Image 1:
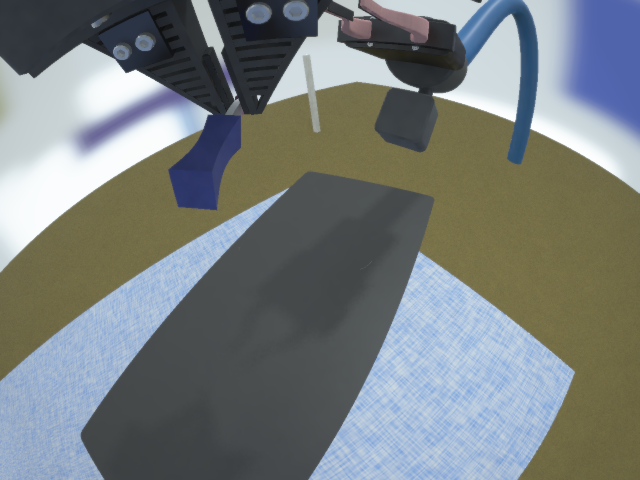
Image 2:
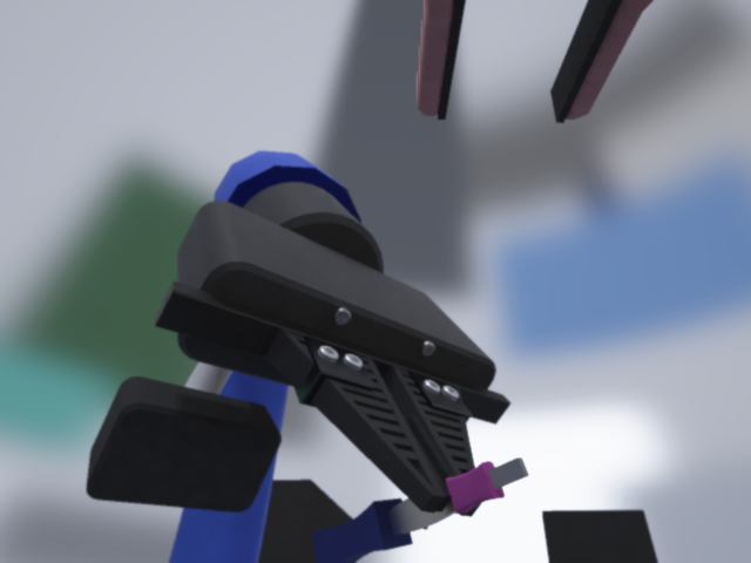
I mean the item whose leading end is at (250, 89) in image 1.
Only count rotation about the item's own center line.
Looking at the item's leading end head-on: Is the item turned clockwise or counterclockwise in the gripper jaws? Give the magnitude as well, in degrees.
counterclockwise, 11°

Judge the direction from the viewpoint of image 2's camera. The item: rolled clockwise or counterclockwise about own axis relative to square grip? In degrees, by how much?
counterclockwise, 11°
